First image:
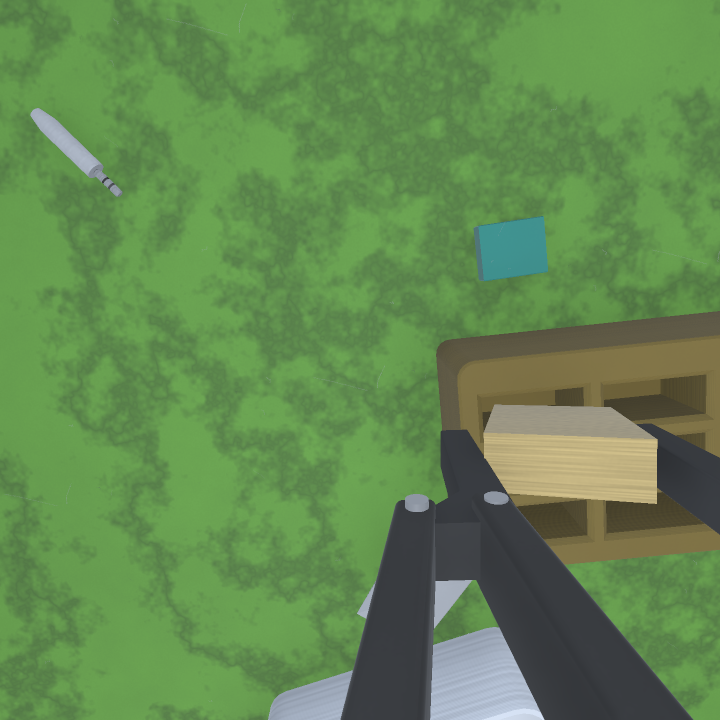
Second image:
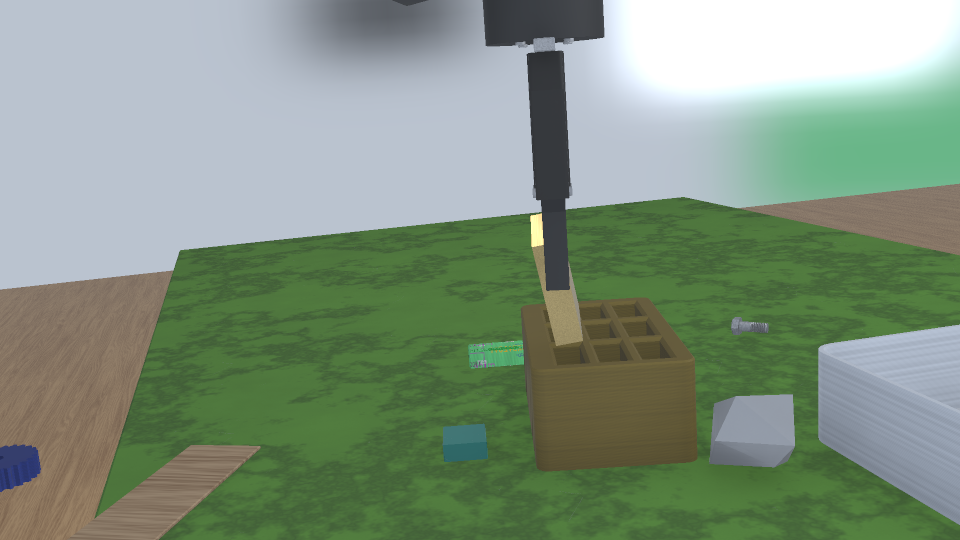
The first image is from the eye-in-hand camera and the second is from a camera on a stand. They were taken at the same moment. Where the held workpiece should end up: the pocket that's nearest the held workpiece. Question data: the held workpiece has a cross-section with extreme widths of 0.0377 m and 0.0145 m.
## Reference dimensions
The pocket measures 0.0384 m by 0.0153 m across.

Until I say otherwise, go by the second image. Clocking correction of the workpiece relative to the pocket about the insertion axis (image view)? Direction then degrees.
CCW 4 deg
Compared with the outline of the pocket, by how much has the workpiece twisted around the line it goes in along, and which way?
Clockwise, 4°.
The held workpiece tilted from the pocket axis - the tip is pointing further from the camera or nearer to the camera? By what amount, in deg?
Further, 17°
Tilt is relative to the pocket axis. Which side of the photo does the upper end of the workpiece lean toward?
The left.
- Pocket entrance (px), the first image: (534, 413)
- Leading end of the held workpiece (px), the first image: (550, 426)
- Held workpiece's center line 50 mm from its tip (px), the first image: (562, 457)
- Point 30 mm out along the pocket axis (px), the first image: (566, 439)
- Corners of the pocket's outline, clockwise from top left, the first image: (482, 398), (585, 388), (586, 427), (485, 437)
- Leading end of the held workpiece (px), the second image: (567, 325)
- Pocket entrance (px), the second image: (568, 353)
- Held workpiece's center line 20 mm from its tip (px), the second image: (560, 293)
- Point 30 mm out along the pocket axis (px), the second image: (566, 300)
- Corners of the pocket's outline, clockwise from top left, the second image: (552, 344), (579, 342), (586, 362), (557, 364)
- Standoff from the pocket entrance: 15.9 mm
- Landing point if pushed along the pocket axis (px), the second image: (569, 353)
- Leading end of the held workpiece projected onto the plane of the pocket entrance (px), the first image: (535, 413)
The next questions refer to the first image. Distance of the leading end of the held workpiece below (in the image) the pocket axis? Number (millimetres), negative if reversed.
0.2
